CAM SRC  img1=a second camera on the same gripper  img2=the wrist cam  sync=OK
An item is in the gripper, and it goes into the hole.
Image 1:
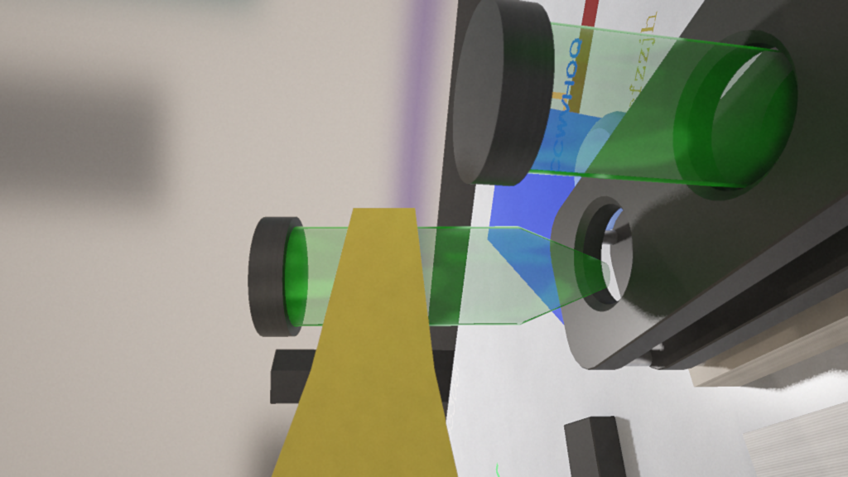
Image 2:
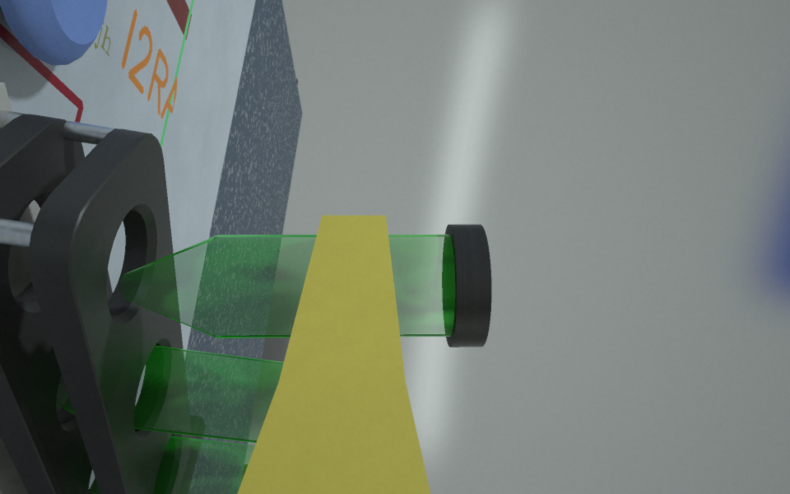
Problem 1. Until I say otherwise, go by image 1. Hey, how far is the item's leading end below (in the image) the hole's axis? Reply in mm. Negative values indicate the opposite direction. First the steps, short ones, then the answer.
Tip at [605, 275], hole at [600, 253]
Gap along the axis ≈ 0.7 mm
Pushed straight in, it lands at [608, 275]
Its miss has a component of 21.2 px toward the bottom of the picture
Scale that way ≈ 3.72 px/mm
Offset = 21.2 / 3.72 = 5.7 mm
Answer: 5.7
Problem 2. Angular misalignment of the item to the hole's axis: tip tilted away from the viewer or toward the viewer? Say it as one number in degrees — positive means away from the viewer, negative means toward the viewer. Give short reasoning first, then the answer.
If it were straight, the item would be seen about 61° from end-on
It's seen about 70° from end-on
Its tail end leans 70 - 61 = 9° away from the viewer, so its tip points toward the viewer
Answer: -9
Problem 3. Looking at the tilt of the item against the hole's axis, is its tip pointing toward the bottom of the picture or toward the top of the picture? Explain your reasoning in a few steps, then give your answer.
Tip at [605, 275]
50 mm back along its center line: [416, 275]
If it were straight, that would be at [419, 268]
The difference has a component of 8.0 px toward the bottom of the picture
At about 3.93 px/mm, that's 8.0 / 3.93 = 2.0 mm
Its tail end leans asin(2.0 / 50) = 2° that way, so its tip points toward the top of the picture
Answer: Up
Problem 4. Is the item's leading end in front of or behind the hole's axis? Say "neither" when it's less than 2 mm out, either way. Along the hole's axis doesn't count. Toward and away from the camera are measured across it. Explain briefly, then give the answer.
Image 1: tip at [605, 275], hole at [600, 253]
Image 2: tip at [126, 286], hole at [134, 263]
Let g be the gap along the axis, d the offset away from image 1's camera, and s the offset downward in image 1
s ≈ 5.7 mm
In image 1 it looks -1.7 mm out along the axis: 0.88 g + 0.48 d - 0.01 s = -1.7
In image 2 it looks 5.9 mm across the axis (down is positive): -0.97 d + 0.25 s = 5.9
Solving: g = 0.6 mm, d = -4.6 mm
Answer: In front
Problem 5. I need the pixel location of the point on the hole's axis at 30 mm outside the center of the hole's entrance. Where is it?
[494, 249]
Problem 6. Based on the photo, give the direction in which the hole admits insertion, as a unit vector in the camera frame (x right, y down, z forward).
[0.98, 0.04, 0.18]
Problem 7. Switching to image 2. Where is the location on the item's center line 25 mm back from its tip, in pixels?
[226, 285]
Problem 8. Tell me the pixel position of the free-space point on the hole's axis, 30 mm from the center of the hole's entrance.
[250, 280]
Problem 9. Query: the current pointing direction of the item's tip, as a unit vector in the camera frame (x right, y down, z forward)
[-1.00, 0.00, -0.02]
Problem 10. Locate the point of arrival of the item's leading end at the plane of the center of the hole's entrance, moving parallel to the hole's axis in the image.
[123, 285]
